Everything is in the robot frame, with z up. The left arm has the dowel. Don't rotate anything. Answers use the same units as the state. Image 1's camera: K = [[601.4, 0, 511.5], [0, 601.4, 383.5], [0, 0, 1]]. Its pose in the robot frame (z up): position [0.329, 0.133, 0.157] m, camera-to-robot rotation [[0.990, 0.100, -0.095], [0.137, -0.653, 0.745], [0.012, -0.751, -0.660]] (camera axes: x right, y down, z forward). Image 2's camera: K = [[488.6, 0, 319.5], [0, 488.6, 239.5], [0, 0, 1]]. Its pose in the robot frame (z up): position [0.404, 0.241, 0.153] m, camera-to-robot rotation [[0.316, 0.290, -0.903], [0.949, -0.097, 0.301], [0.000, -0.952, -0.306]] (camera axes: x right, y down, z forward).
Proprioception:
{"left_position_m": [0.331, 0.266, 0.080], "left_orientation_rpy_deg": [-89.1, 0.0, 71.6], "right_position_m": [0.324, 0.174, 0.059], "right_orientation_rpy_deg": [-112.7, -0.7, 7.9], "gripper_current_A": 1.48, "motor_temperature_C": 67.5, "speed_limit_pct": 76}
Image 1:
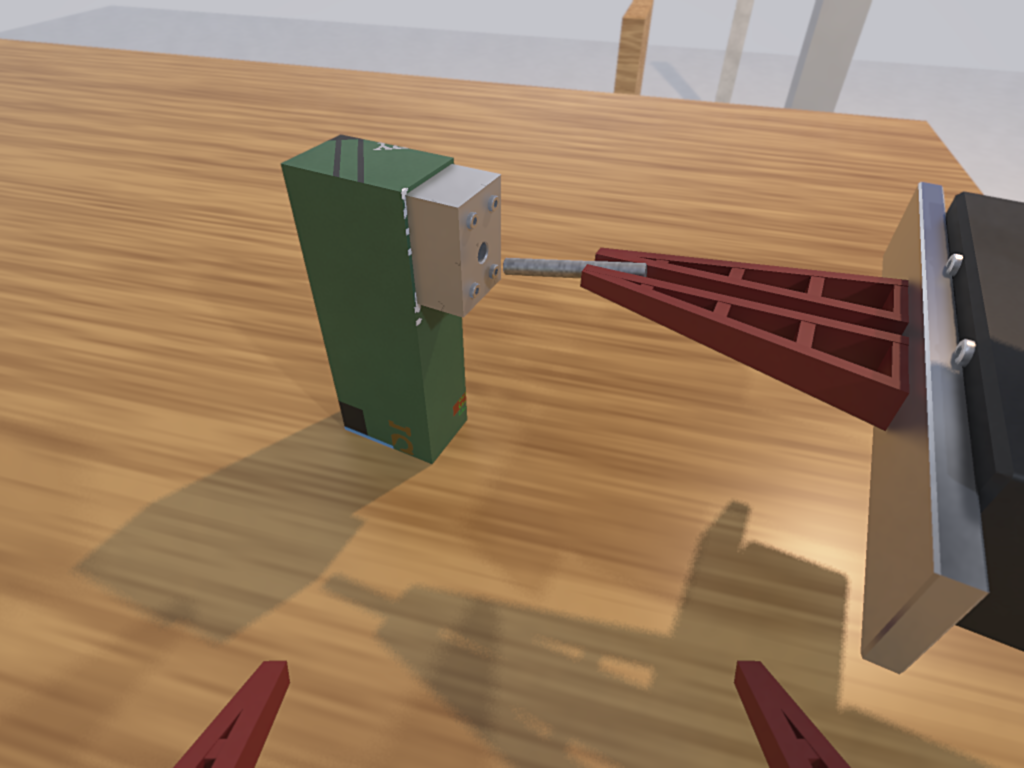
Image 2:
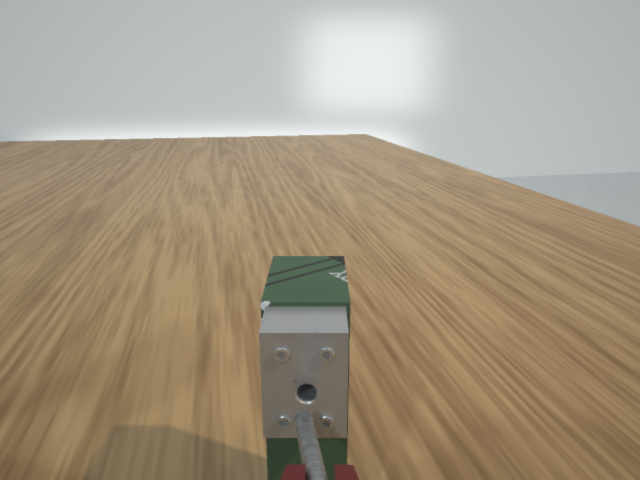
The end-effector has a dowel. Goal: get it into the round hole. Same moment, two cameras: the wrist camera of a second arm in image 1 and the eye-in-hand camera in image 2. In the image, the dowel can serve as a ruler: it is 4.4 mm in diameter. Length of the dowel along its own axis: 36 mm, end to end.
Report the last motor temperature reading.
67.5 C
